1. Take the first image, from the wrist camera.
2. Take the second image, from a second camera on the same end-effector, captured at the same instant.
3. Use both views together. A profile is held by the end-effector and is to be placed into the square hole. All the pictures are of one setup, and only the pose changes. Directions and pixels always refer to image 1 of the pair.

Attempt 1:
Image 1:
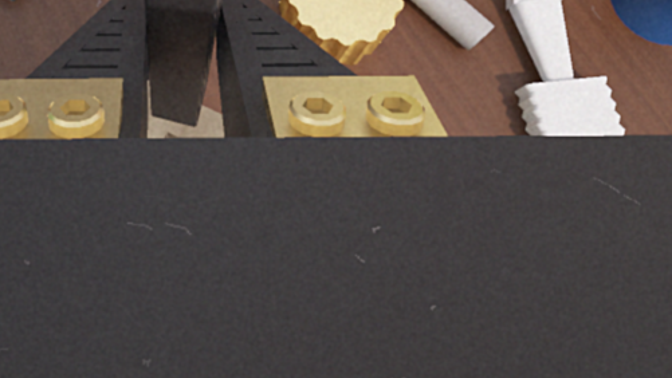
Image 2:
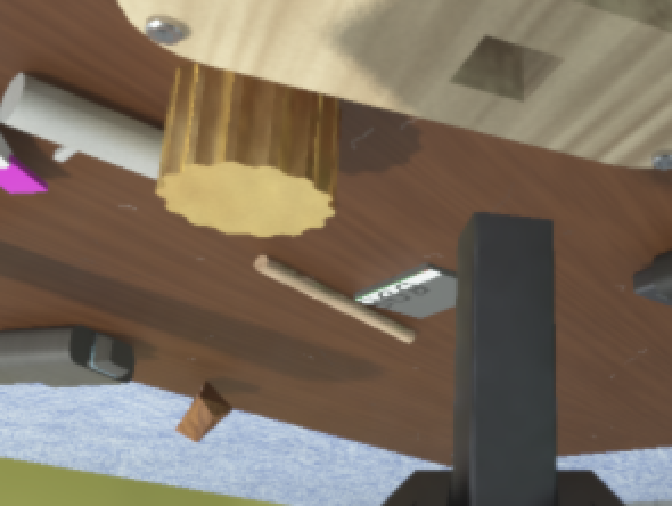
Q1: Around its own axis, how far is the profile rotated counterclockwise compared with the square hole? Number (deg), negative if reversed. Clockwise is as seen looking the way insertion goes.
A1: 12

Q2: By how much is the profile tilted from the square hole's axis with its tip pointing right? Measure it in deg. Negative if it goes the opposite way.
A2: -1

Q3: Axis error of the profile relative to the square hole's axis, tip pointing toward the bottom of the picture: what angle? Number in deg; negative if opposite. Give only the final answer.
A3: 2
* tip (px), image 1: (178, 99)

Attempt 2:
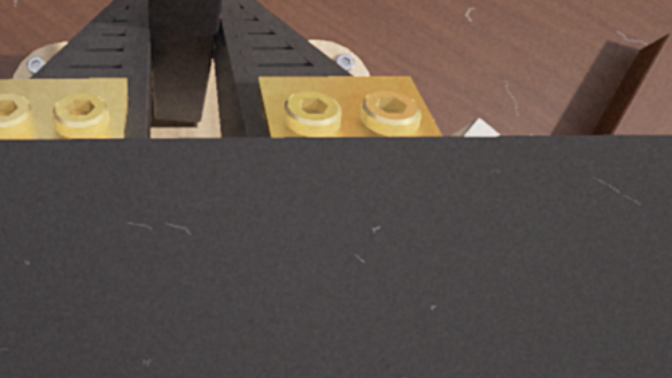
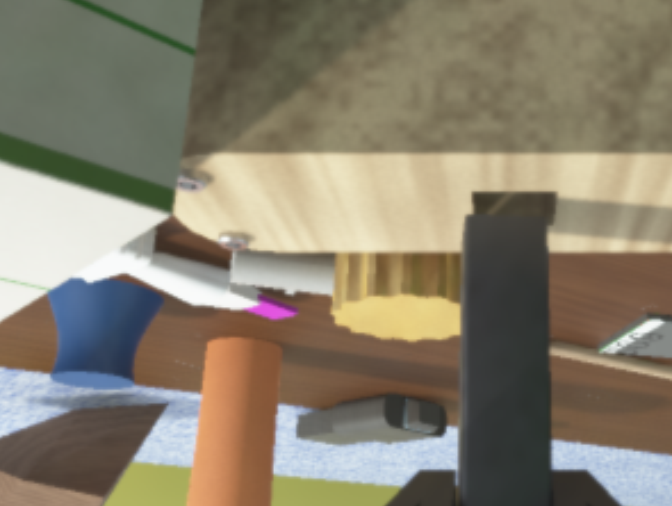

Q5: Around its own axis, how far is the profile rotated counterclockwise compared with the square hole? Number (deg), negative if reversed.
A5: -5

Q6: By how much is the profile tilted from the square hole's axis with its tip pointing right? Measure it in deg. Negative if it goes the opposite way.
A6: 0

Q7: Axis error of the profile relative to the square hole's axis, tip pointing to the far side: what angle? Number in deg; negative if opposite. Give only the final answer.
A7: 0
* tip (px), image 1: (179, 97)

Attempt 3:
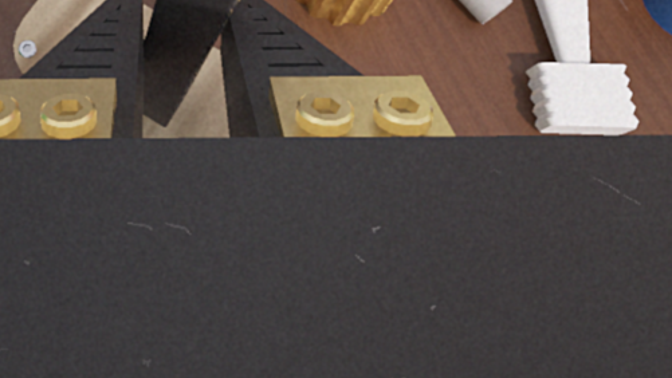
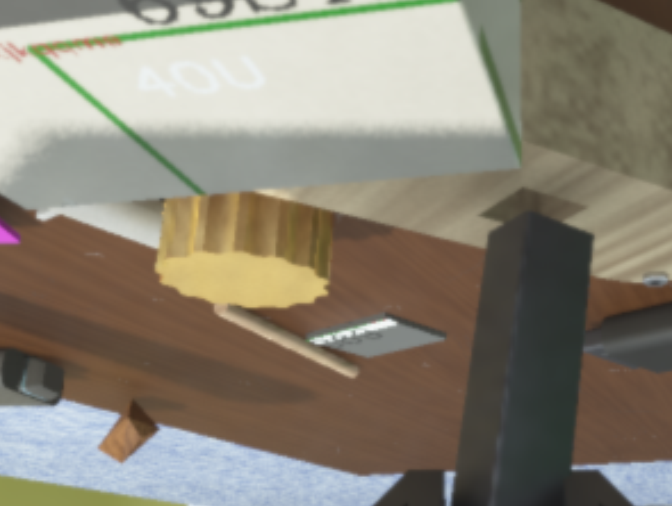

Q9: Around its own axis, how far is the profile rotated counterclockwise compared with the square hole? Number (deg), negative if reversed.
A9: 3

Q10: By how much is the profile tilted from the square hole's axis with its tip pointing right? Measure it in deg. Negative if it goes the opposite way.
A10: -7

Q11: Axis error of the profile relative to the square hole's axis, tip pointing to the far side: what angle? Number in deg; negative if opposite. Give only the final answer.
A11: 1
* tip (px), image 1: (157, 96)

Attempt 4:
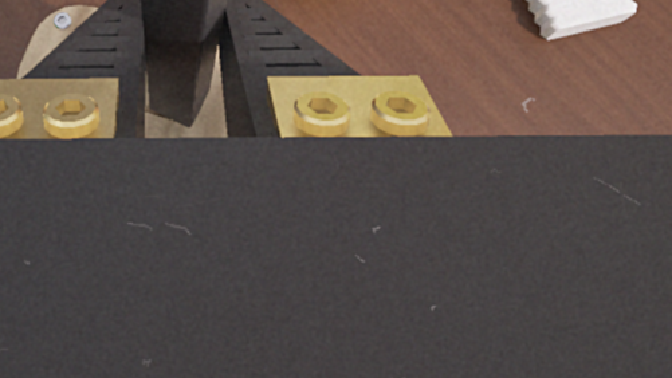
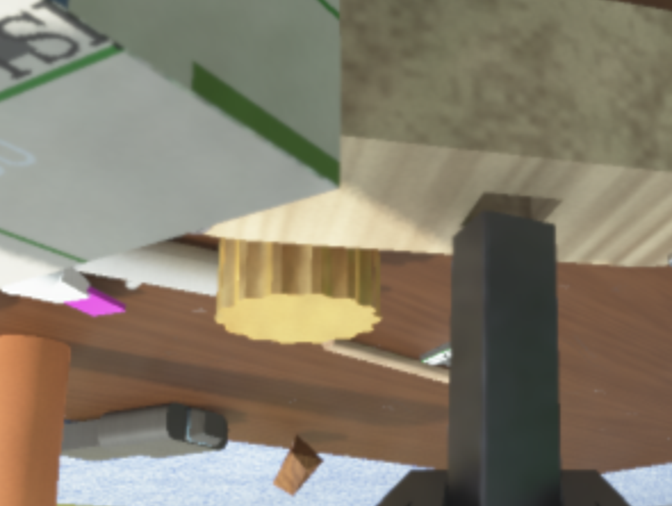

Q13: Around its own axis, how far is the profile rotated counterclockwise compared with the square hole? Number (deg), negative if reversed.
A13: -8

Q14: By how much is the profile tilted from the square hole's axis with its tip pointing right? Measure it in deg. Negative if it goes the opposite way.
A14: -4
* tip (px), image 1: (179, 97)

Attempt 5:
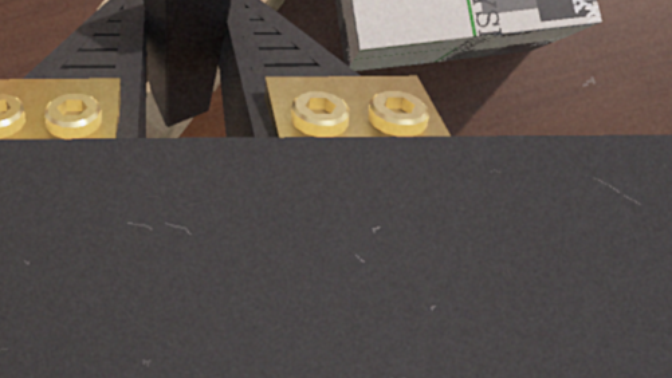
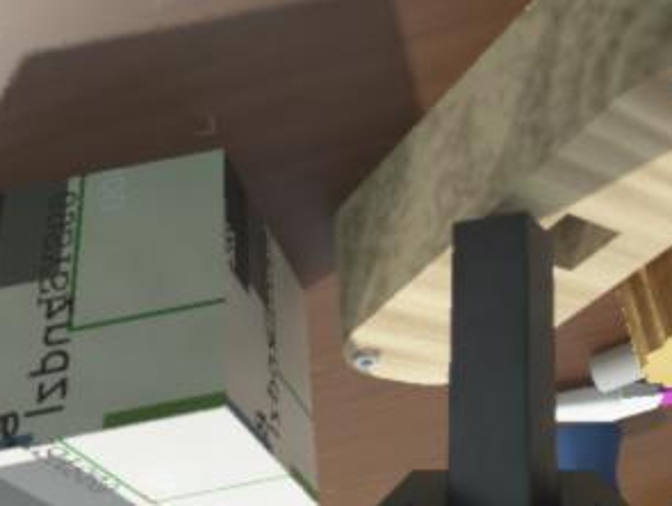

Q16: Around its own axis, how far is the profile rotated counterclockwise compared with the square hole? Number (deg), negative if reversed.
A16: -27

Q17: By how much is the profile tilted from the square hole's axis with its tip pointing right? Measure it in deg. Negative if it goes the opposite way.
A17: -10

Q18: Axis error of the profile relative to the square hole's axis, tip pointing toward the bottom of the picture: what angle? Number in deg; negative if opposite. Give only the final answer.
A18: 12
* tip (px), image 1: (179, 97)

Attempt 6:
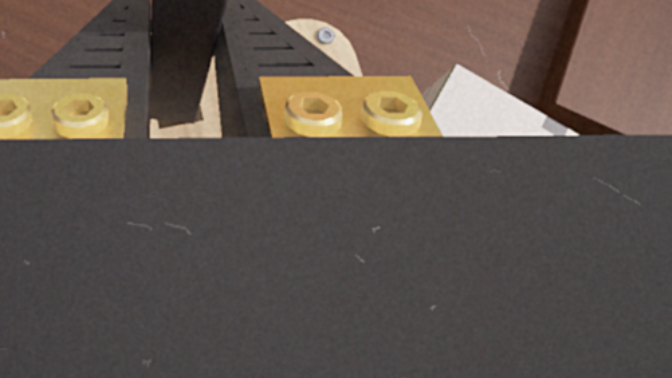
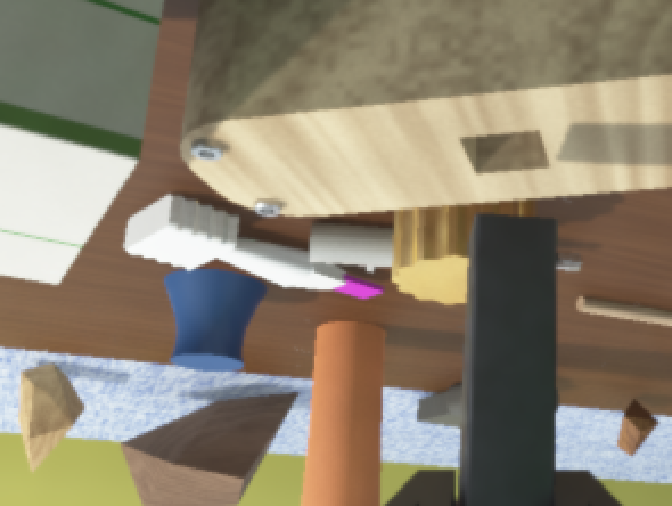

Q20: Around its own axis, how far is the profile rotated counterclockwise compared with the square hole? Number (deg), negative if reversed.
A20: -18

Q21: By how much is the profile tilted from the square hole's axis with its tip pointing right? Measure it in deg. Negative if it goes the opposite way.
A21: -2

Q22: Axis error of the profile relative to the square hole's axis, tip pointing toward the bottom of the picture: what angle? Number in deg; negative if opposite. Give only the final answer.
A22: 0
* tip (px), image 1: (174, 98)
